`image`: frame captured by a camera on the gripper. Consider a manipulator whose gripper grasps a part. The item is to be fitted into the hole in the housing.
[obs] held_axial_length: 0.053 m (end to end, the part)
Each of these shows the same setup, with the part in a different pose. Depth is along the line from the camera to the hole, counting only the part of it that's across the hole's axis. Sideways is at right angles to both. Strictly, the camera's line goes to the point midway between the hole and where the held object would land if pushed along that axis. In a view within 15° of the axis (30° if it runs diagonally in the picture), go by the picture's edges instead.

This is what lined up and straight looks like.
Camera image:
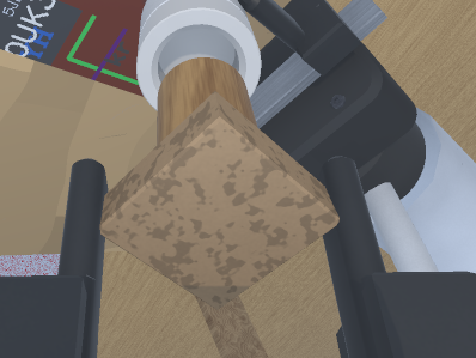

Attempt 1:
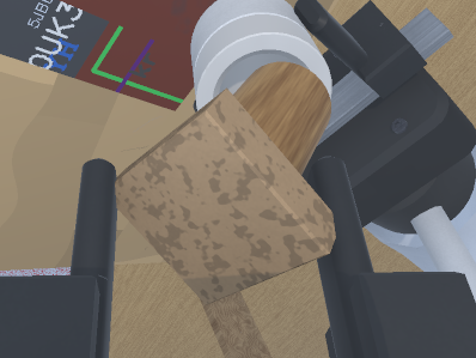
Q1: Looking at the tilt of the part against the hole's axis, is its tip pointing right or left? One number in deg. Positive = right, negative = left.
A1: 24
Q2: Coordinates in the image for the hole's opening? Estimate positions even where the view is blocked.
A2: [263, 98]

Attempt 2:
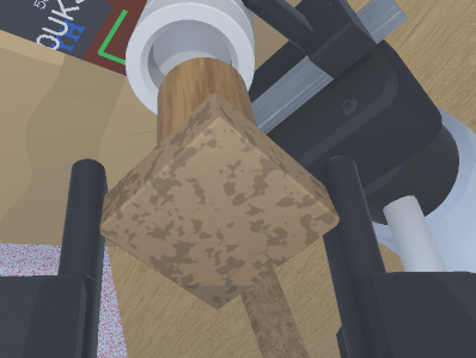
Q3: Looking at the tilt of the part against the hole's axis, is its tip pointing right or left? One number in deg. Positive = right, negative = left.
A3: -7
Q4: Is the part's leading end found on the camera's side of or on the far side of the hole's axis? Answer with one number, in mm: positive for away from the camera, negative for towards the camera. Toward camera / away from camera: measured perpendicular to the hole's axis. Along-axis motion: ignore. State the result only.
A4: 2.3
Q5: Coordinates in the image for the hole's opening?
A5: [188, 68]

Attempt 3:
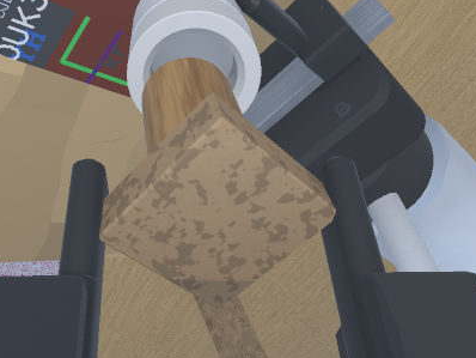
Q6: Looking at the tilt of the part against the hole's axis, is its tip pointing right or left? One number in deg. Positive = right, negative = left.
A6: -5
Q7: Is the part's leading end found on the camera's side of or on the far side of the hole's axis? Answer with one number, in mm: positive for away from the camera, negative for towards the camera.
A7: 2.8
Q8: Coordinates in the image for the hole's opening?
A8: [194, 78]

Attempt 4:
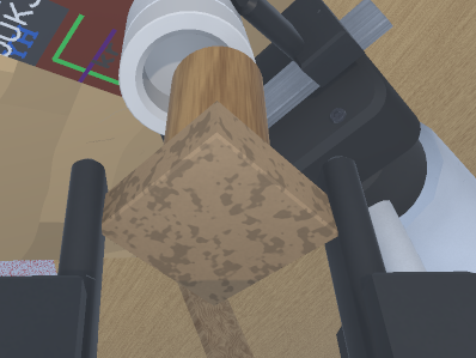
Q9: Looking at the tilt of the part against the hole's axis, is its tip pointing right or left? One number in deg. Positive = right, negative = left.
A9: 5
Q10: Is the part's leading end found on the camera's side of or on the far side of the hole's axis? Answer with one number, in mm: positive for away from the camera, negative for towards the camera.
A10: 1.5
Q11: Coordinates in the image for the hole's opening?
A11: [187, 80]

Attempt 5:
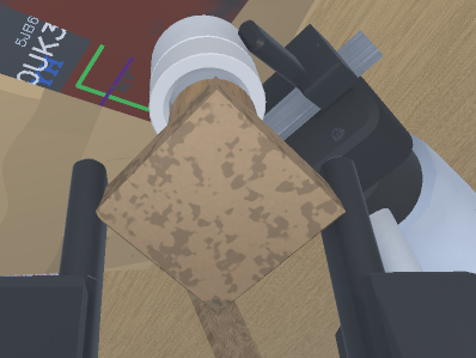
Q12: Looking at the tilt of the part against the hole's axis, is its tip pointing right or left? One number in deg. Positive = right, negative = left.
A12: 2
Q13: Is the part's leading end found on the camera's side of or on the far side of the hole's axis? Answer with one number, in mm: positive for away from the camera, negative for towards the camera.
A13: -7.1
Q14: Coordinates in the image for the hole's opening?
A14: [207, 109]

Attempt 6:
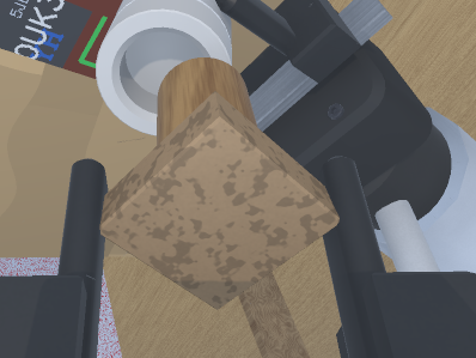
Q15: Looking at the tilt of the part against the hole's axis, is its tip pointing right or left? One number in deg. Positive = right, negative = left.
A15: -5
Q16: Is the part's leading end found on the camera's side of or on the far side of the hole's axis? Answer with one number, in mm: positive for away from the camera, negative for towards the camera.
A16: 3.0
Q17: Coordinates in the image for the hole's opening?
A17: [163, 78]

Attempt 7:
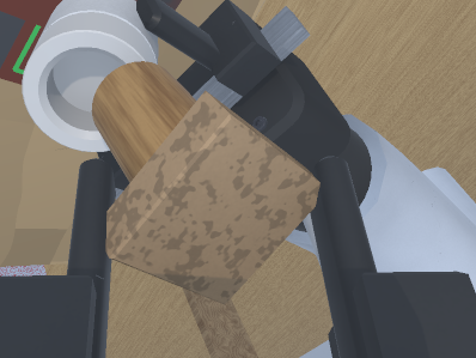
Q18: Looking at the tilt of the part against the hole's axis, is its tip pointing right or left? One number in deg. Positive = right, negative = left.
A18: -21
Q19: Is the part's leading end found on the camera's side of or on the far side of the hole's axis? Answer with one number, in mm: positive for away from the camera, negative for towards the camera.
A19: -3.1
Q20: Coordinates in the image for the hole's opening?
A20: [89, 96]
